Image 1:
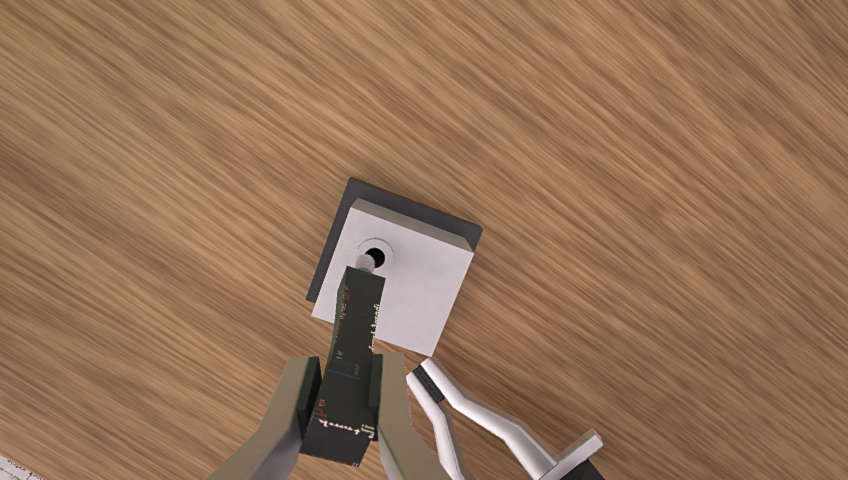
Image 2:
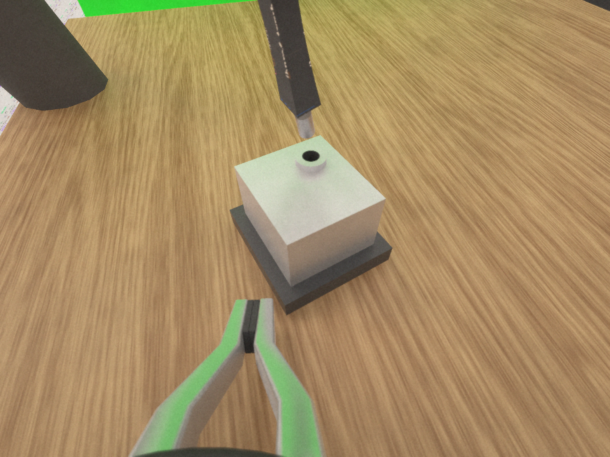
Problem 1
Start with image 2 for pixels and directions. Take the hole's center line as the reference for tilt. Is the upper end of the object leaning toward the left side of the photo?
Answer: Yes

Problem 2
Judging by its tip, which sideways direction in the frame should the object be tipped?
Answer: Left

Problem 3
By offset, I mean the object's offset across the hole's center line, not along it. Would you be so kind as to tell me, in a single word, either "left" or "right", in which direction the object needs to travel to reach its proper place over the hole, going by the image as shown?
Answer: right

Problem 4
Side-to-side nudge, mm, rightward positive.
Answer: 1.7 mm

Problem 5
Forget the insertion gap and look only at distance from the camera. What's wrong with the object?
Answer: Too far from the camera.

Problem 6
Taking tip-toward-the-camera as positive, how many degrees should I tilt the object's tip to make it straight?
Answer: 11 degrees
